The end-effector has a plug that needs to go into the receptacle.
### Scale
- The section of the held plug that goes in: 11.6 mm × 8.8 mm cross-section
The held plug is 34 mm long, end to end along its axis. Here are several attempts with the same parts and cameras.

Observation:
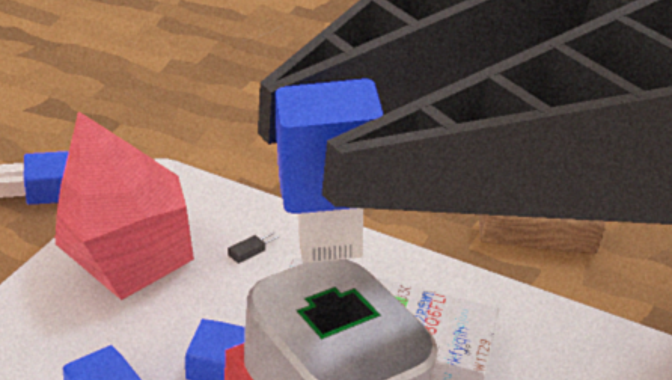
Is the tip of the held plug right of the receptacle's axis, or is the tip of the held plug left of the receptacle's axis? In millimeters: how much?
left, 3 mm
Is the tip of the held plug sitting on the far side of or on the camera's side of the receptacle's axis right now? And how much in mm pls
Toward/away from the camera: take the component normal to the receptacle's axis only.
far side, 6 mm
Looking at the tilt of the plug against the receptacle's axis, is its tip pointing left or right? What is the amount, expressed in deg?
right, 5 degrees
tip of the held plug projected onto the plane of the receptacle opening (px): (325, 291)

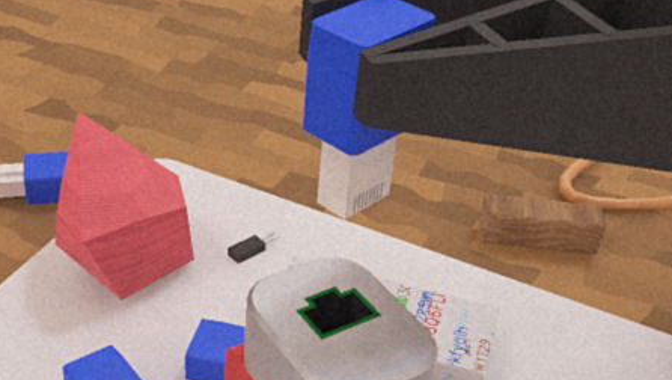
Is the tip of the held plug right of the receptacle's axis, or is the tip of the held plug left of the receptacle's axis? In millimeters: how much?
0 mm
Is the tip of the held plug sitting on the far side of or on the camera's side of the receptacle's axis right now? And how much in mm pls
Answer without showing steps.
0 mm
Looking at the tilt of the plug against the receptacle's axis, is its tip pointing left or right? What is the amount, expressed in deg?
right, 1 degree
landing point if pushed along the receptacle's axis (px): (338, 312)

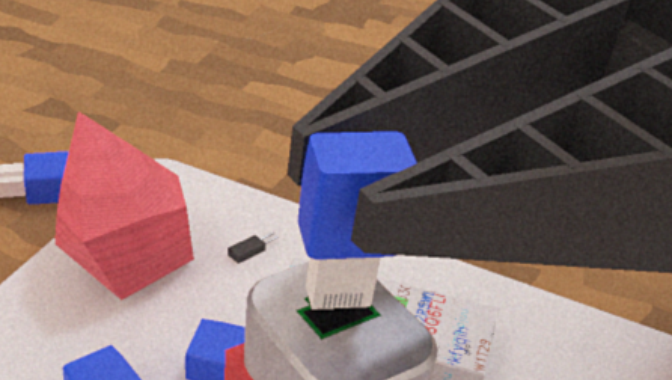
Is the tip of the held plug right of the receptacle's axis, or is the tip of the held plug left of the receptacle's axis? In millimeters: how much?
left, 1 mm
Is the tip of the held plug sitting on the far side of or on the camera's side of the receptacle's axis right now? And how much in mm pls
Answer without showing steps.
far side, 1 mm
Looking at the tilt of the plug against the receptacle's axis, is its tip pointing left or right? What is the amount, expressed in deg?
left, 2 degrees
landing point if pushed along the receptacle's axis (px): (336, 308)

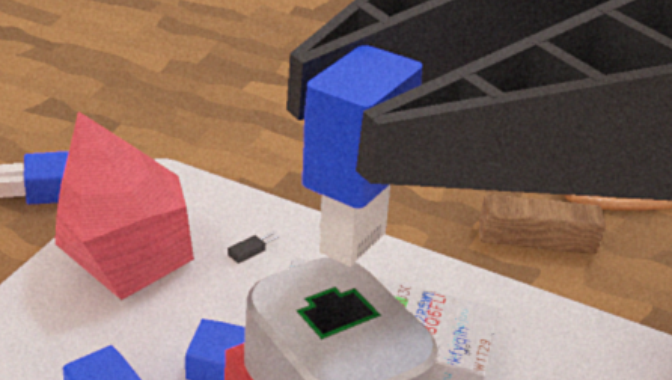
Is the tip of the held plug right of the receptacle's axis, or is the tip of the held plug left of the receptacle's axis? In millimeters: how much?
right, 1 mm
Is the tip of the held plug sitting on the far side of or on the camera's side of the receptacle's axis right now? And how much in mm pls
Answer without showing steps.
camera's side, 3 mm
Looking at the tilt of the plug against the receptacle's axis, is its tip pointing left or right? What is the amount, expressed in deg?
right, 2 degrees
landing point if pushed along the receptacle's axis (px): (342, 323)

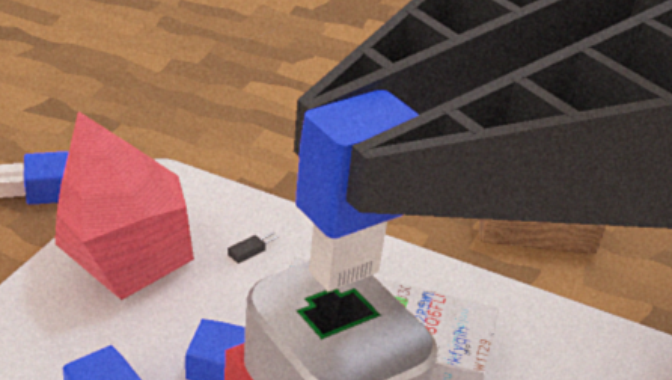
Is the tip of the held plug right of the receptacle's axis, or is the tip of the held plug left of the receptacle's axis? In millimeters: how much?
0 mm
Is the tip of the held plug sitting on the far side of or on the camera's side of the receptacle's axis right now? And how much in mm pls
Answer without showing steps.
0 mm
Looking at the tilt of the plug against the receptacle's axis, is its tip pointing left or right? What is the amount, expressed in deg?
0 degrees
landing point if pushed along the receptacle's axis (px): (338, 313)

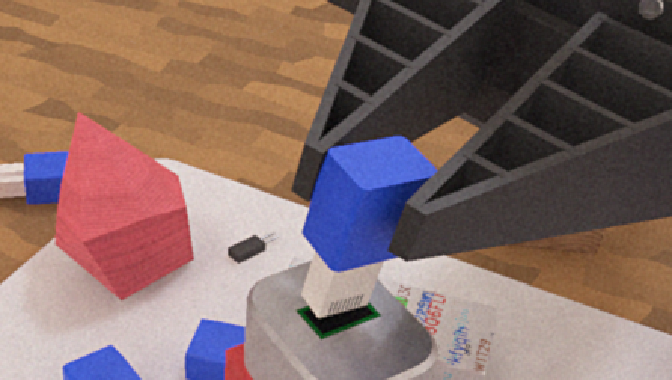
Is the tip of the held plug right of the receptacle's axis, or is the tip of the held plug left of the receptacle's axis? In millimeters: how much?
left, 1 mm
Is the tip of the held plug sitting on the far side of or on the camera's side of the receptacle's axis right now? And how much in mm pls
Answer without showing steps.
far side, 2 mm
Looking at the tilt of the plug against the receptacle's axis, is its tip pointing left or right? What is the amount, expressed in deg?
left, 9 degrees
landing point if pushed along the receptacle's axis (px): (333, 306)

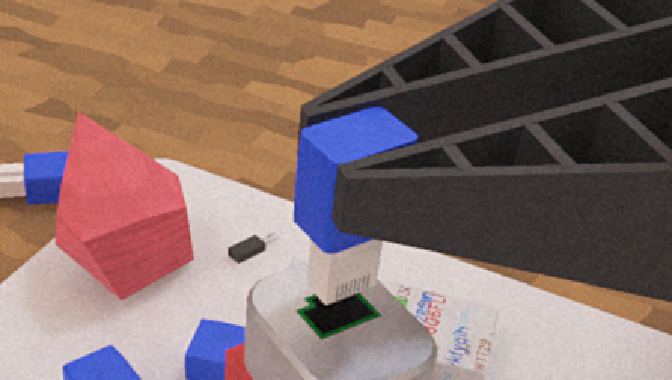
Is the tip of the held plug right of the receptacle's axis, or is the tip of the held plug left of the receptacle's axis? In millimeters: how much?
0 mm
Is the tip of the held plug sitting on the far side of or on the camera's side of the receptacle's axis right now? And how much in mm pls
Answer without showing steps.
0 mm
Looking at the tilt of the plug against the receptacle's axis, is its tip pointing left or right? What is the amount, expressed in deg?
0 degrees
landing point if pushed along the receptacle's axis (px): (337, 313)

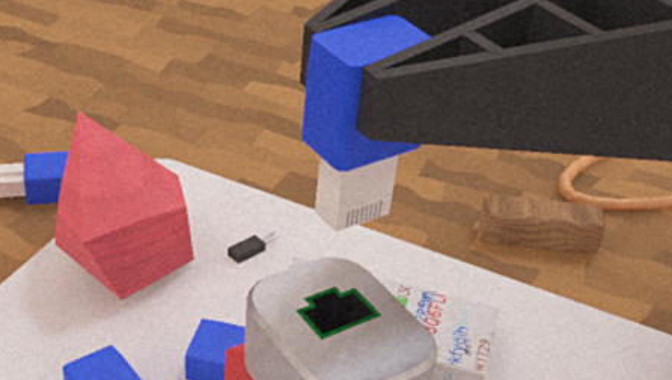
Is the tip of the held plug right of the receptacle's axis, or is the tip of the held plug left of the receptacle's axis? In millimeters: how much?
0 mm
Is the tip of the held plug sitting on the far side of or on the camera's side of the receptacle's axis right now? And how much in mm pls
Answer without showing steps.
0 mm
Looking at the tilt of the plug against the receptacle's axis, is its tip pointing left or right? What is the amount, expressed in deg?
0 degrees
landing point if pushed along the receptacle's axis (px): (338, 313)
